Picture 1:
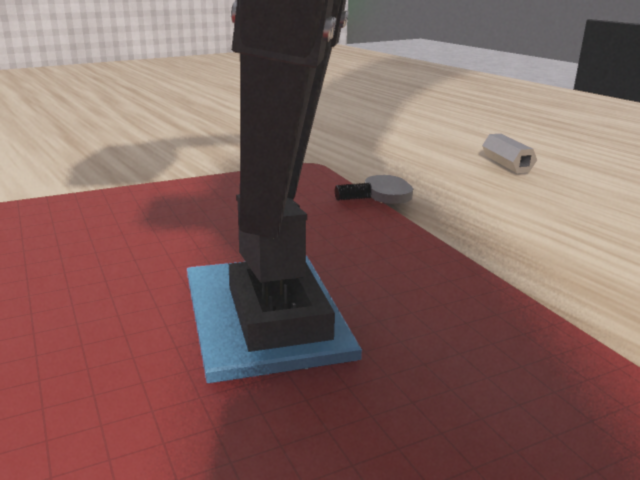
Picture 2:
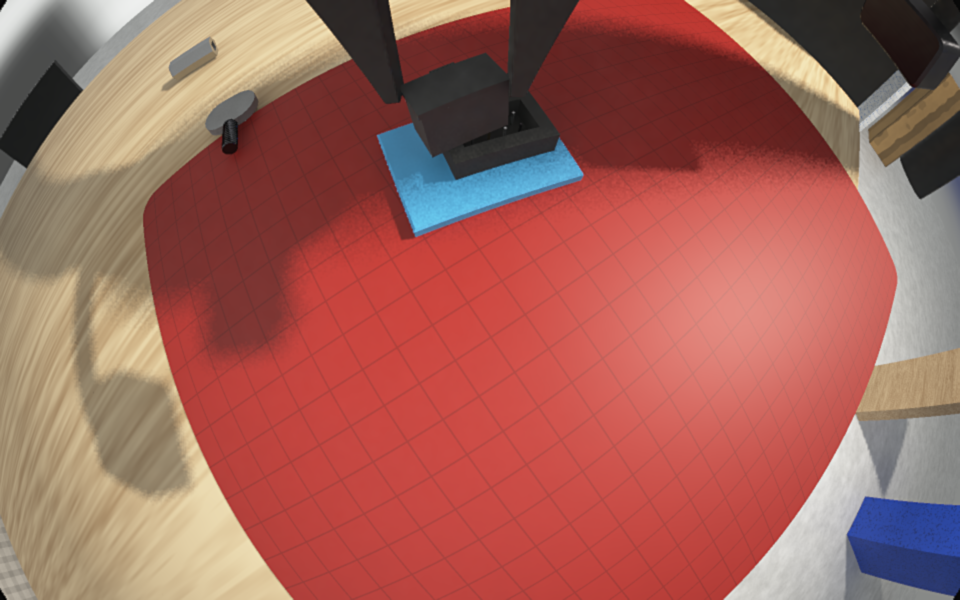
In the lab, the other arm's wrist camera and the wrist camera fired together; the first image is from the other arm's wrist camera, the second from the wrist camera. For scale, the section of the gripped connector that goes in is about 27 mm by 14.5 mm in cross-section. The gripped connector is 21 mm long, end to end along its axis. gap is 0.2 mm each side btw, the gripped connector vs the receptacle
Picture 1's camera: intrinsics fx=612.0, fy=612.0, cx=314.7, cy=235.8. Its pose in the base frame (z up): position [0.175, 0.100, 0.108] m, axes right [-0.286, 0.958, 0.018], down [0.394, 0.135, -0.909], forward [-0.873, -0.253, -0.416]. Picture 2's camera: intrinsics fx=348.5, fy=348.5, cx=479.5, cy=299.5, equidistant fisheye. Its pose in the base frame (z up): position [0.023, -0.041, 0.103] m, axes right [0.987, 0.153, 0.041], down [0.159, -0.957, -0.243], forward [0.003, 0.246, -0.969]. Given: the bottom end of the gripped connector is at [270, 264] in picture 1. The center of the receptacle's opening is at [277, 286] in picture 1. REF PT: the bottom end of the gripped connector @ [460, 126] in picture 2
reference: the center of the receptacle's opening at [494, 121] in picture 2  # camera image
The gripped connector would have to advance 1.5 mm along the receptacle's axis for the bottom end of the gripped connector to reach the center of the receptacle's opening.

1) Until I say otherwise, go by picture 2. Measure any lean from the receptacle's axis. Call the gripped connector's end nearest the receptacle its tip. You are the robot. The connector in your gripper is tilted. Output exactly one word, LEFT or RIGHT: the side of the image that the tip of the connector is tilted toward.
RIGHT
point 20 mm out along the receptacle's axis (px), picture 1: [277, 227]
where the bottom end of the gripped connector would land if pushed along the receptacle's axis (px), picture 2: [460, 129]
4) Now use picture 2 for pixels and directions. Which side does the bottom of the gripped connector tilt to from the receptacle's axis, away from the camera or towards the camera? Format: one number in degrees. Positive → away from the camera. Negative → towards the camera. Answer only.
1
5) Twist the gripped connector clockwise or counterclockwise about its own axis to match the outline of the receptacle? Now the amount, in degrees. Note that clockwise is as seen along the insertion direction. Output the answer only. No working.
5° clockwise
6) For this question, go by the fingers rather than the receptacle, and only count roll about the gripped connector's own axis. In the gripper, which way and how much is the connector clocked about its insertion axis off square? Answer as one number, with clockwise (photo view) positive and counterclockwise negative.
-26°
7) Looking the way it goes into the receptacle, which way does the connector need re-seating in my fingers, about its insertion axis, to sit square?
Clockwise
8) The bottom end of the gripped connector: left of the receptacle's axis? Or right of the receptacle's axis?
left
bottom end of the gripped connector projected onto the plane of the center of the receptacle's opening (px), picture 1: [270, 269]
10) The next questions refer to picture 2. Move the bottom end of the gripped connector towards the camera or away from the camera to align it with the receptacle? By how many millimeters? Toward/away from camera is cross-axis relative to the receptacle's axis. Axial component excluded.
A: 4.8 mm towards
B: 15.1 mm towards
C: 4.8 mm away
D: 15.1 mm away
C
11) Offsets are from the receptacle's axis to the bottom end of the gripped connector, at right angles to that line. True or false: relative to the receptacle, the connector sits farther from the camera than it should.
False
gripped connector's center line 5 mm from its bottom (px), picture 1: [270, 250]
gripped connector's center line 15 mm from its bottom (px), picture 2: [456, 94]
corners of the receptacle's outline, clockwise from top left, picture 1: [246, 269], [291, 264], [312, 305], [262, 312]
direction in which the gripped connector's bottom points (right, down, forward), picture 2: [0.05, 0.22, 0.97]
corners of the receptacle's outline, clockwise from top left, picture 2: [448, 117], [520, 98], [539, 126], [464, 147]
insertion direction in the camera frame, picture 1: [-0.02, 0.91, 0.42]
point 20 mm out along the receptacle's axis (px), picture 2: [499, 77]
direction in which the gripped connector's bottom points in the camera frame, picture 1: [-0.01, 0.94, 0.33]
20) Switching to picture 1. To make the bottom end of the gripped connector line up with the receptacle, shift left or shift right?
right
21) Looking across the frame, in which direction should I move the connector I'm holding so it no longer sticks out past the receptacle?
To the right.
